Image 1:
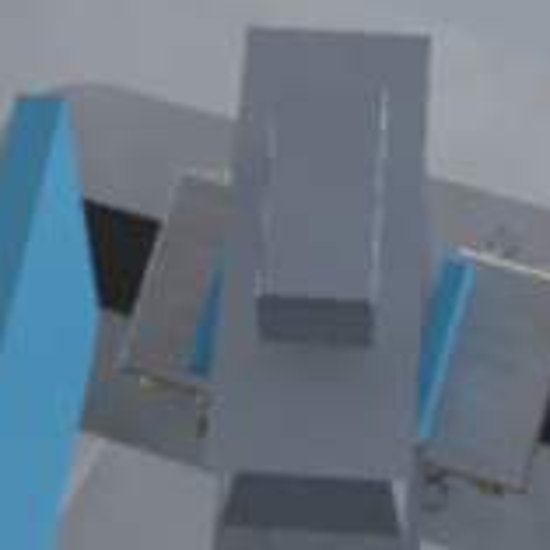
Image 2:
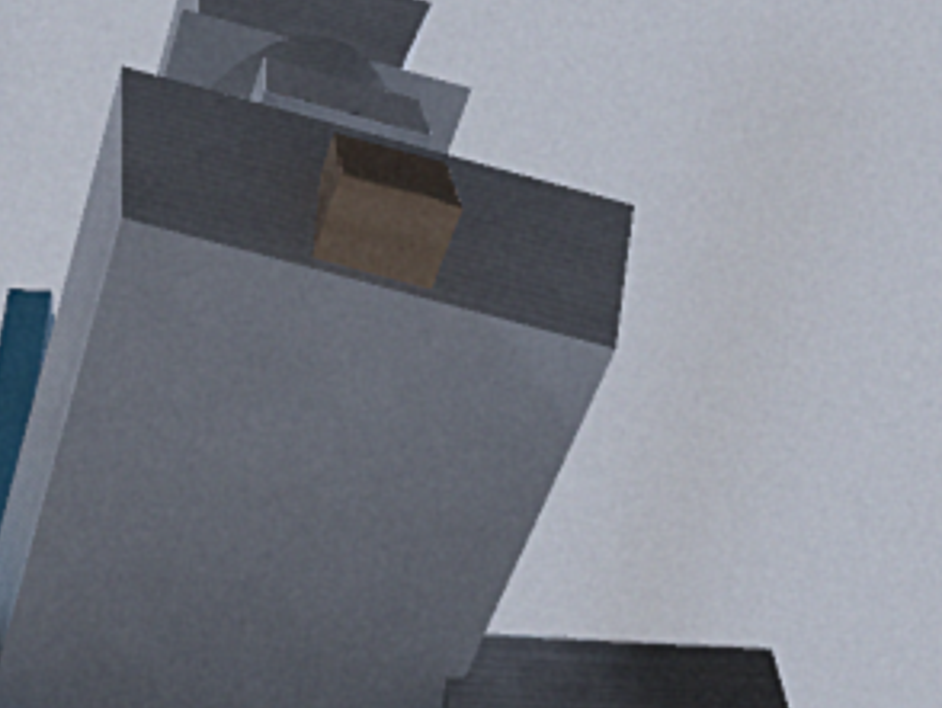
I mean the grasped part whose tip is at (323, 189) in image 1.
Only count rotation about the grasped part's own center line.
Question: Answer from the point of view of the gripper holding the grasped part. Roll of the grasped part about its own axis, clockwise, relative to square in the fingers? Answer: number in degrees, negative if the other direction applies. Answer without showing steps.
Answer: 14
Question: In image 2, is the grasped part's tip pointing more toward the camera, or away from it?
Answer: away
